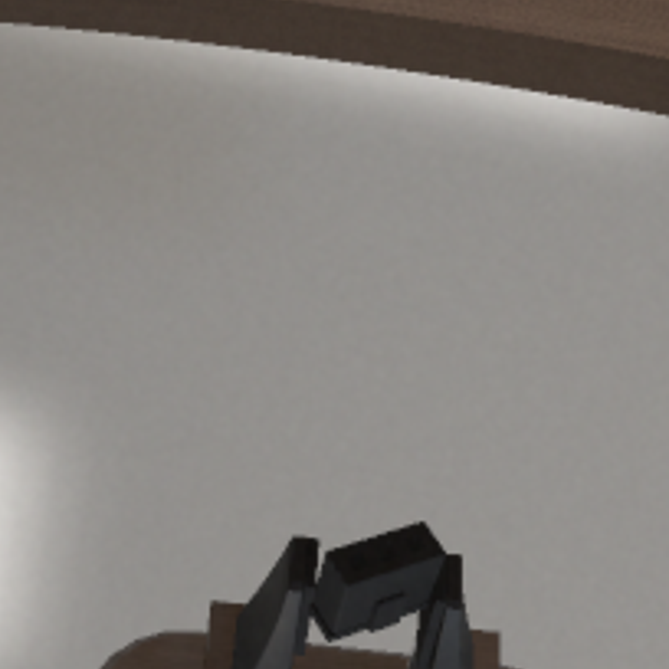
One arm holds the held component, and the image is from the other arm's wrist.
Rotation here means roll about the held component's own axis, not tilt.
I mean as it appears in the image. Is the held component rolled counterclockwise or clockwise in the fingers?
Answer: Counterclockwise
